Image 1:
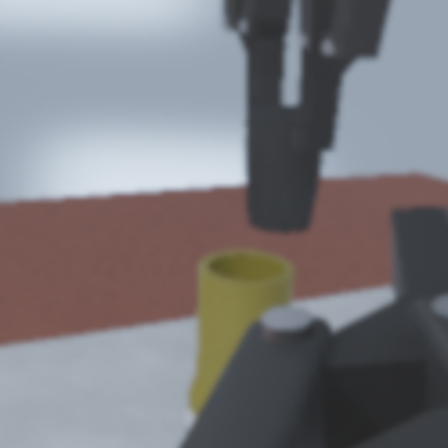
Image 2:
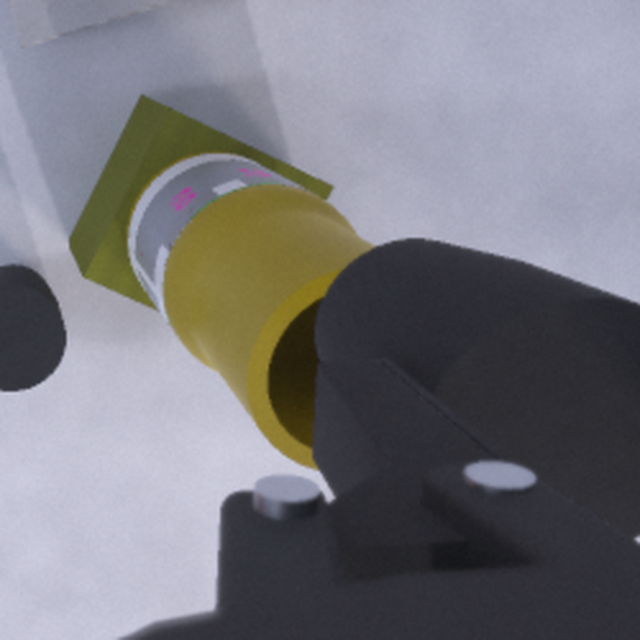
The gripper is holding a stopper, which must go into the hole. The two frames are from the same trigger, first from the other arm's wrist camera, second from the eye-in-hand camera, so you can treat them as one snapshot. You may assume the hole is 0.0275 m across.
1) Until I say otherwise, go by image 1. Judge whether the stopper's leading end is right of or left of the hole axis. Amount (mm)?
right, 10 mm
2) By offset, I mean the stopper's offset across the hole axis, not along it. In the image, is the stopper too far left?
No
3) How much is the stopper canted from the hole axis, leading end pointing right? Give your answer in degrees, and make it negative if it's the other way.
0
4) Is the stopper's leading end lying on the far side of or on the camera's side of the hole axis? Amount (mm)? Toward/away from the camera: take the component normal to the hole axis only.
far side, 6 mm
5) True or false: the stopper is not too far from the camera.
False
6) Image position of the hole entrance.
(246, 266)
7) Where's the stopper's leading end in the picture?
(279, 223)
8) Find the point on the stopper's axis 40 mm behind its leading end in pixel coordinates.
(286, 112)
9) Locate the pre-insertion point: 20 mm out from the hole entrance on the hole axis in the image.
(250, 212)
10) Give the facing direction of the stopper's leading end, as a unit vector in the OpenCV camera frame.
[-0.05, 0.94, 0.32]
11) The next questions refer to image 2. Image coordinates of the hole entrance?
(359, 372)
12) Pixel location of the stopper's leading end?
(402, 323)
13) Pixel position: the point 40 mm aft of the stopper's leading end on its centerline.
(563, 438)
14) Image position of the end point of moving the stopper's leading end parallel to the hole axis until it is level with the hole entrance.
(362, 294)
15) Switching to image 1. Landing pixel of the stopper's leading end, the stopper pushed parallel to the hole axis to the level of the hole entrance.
(276, 262)
